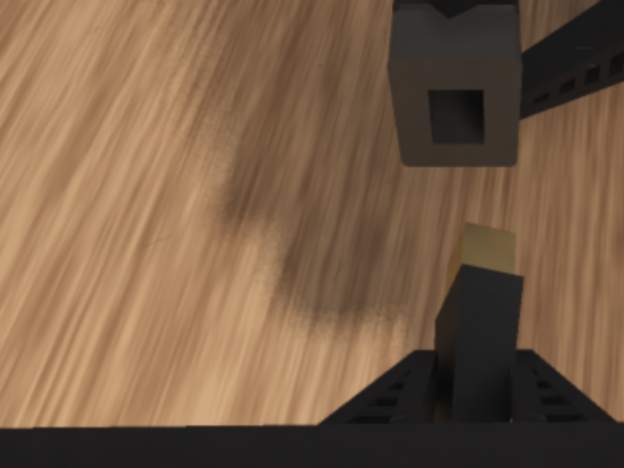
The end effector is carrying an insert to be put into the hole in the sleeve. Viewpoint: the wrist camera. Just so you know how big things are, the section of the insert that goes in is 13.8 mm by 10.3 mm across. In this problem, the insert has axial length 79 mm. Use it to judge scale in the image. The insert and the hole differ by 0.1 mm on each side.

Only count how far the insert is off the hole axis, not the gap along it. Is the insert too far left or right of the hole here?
right
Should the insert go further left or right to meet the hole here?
left
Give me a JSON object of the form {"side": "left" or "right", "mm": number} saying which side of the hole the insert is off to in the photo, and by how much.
{"side": "right", "mm": 4.9}
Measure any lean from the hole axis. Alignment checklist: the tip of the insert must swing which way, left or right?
left
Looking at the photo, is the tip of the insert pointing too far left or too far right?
It's pointing too far right.
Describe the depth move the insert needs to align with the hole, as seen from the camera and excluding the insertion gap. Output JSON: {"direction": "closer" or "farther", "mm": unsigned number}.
{"direction": "closer", "mm": 14.7}
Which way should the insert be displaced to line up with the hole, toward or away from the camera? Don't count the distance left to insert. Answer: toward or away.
toward
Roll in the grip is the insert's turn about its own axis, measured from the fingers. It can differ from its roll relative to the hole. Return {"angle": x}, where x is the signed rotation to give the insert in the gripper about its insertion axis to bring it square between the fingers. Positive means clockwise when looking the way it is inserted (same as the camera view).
{"angle": -16.1}
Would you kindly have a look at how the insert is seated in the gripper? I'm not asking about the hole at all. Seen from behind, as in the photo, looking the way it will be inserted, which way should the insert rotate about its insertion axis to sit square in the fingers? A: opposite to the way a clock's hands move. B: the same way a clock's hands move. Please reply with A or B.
A
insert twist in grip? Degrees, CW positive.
+16.1°
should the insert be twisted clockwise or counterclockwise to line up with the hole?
counterclockwise
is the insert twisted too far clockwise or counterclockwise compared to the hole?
clockwise
